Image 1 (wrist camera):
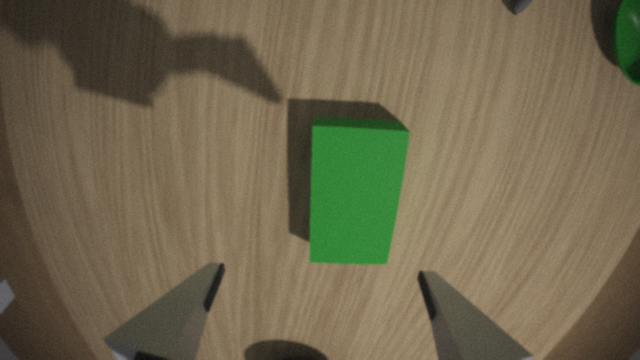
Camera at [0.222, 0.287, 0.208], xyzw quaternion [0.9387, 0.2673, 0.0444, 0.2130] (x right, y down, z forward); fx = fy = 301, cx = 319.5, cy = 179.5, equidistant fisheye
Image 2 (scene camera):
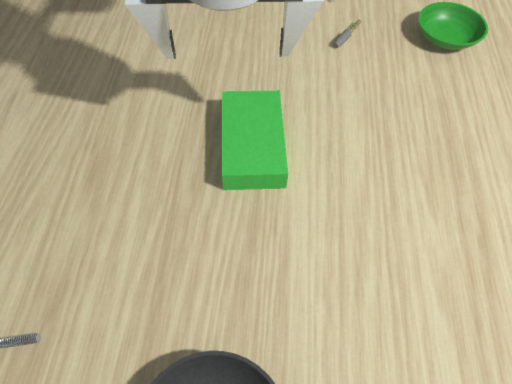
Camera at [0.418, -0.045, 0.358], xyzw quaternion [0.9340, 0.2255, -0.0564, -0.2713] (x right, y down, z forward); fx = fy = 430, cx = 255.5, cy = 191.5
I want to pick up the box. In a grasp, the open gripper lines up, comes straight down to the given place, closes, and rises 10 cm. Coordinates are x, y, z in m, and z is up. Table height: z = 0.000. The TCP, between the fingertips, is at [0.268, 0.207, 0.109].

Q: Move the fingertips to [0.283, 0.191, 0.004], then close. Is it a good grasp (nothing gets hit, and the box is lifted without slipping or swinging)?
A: No.

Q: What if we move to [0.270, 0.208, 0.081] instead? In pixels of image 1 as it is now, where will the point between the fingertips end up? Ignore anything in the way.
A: [327, 238]

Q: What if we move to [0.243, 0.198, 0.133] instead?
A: [250, 303]

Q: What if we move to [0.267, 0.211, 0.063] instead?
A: [325, 212]

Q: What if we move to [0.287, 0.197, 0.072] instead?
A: [342, 254]
